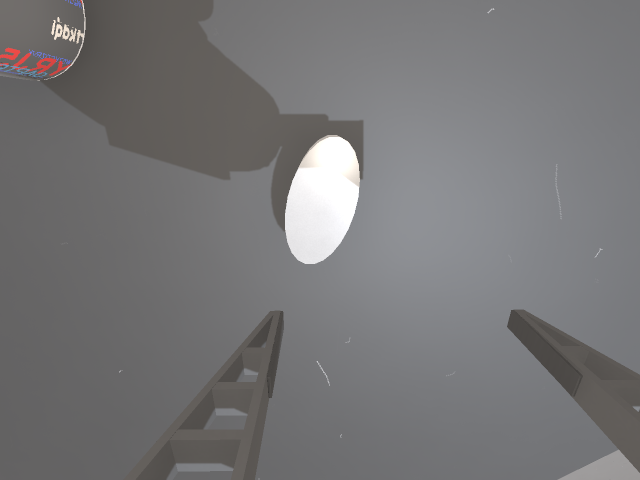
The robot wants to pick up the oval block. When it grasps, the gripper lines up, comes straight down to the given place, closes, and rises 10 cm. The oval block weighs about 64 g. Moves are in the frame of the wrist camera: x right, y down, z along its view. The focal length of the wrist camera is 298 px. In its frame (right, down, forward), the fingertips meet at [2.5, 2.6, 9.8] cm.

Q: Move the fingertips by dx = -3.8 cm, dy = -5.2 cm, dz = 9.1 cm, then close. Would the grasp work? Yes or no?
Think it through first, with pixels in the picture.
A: Open fingertips: [241, 198] and [358, 198]
Their height above the table: 0.8 cm
Way in: clear.
The fingers overlap it by 2.3 cm from their tips.
Width at the pads: 3.9 cm
Once gripped, the pads press on it about 5° from head-on.
Weight: about 64 g
Center of mass: [321, 198], 0.2 cm horizontally from the middle of where it's gripped
The pads can hold that.
Answer: Yes

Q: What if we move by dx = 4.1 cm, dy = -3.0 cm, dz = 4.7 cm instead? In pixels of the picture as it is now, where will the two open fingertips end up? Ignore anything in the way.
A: [379, 232] and [531, 231]

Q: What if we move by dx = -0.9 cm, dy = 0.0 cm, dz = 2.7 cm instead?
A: [269, 301] and [445, 301]

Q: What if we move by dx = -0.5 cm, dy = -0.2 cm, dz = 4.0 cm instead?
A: [283, 292] and [442, 291]
